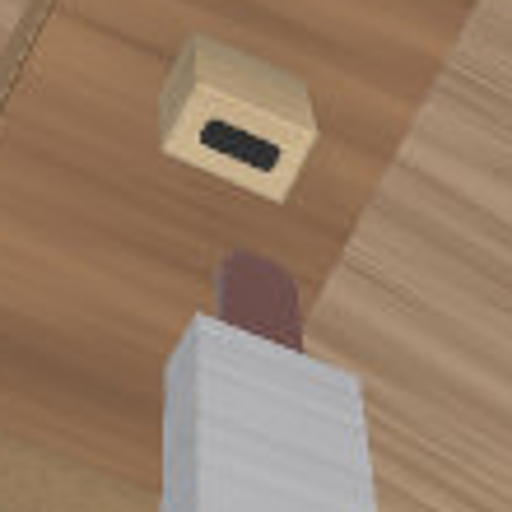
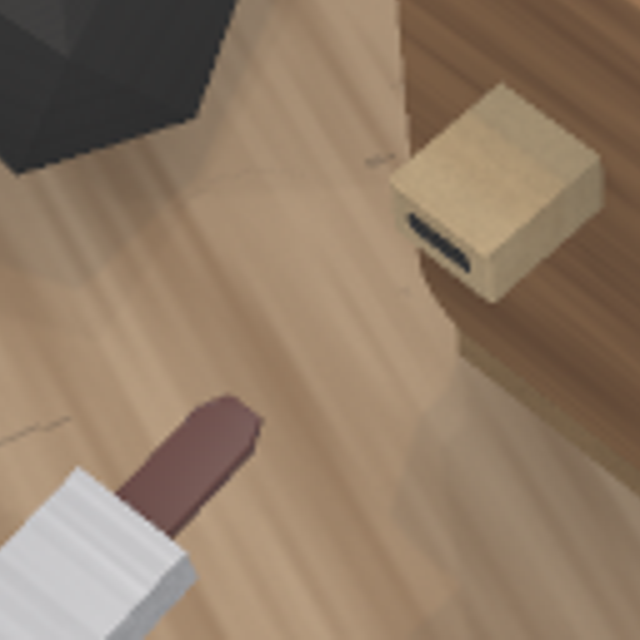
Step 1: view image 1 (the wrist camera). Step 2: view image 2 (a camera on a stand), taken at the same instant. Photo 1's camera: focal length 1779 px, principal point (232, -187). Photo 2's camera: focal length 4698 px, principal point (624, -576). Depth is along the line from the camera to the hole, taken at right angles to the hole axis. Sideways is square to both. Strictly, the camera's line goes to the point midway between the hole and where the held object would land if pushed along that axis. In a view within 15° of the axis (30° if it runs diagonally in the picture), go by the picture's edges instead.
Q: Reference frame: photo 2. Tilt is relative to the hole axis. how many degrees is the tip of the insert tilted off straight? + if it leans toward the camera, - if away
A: +7°
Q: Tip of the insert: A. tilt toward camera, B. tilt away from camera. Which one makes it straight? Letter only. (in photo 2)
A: B
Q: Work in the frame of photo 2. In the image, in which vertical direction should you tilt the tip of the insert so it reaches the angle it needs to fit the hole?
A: Down
